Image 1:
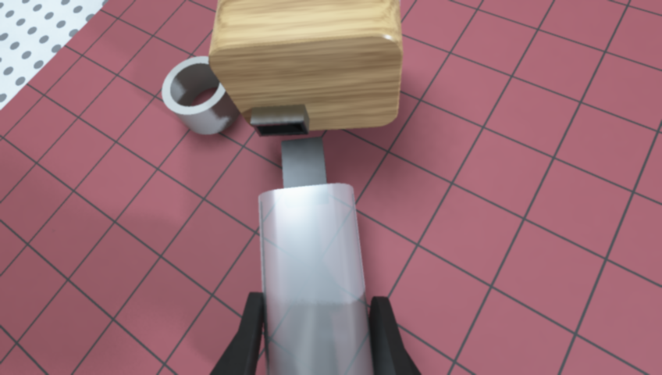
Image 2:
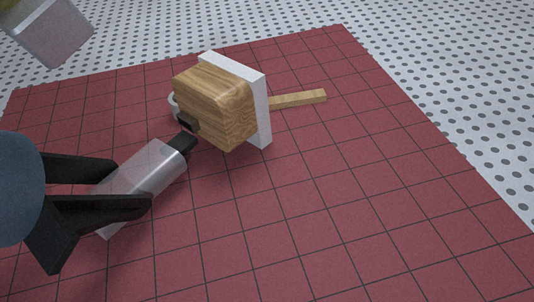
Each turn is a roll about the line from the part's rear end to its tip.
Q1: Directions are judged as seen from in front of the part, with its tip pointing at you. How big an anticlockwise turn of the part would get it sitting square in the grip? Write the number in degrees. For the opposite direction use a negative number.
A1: 8
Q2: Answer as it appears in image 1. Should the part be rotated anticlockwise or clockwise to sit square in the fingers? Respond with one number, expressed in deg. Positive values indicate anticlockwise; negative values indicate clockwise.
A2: -8
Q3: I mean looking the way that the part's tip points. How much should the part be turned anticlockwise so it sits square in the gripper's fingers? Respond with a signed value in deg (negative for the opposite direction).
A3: -8
